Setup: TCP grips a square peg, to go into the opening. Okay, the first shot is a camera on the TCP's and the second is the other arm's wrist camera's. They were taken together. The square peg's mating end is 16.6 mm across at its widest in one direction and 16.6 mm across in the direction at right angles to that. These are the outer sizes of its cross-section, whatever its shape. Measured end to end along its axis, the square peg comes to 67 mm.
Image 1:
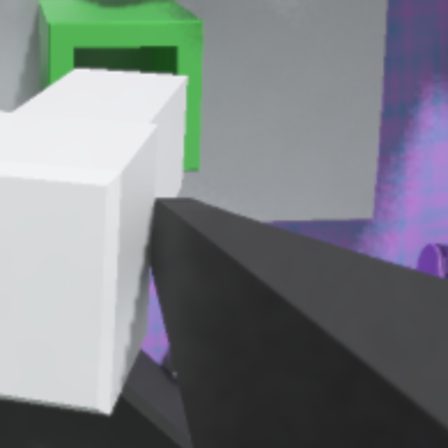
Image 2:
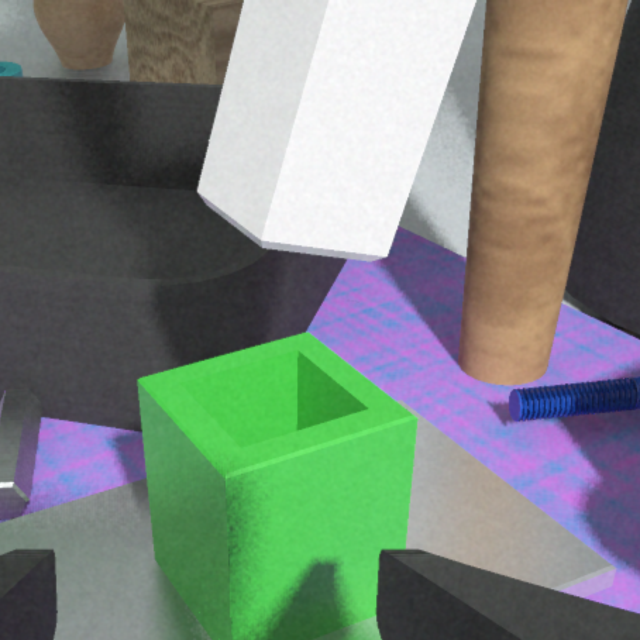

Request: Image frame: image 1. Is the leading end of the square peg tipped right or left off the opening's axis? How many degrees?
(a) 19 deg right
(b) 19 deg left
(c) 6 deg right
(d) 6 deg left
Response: a
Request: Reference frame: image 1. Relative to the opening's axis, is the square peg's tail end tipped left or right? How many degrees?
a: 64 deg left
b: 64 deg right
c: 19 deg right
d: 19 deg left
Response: d
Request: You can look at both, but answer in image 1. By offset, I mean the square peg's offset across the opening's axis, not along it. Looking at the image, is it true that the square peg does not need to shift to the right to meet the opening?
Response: No
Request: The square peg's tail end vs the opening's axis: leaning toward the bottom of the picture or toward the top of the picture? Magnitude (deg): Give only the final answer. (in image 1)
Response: 0 deg
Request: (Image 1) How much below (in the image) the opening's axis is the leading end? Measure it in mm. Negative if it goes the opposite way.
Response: -0.4
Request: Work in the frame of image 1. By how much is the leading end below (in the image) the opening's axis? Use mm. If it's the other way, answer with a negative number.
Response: -0.4
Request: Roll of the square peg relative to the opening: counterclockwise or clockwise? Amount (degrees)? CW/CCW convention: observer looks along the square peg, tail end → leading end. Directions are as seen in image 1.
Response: 1 deg clockwise
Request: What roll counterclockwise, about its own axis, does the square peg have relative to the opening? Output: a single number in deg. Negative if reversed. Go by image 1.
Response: -1
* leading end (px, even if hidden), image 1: (130, 125)
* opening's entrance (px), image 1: (126, 98)
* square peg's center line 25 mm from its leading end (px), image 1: (92, 168)
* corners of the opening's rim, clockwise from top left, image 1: (73, 47), (178, 46), (176, 148), (73, 150)
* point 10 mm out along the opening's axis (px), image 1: (133, 111)
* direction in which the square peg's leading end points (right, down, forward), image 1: [0.32, -0.27, 0.91]
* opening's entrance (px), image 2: (271, 395)
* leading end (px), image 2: (287, 232)
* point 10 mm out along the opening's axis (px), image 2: (271, 323)
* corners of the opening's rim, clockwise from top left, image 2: (179, 383), (297, 349), (369, 408), (241, 448)
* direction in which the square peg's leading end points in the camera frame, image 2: [-0.24, 0.83, 0.50]
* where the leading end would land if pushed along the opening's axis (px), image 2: (287, 393)
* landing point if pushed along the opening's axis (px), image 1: (114, 96)
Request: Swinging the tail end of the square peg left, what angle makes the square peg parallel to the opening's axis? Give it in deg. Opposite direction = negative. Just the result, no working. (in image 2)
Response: 17
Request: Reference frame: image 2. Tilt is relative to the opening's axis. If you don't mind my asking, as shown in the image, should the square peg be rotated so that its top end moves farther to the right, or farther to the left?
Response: Its top end should move 17° farther to the left.
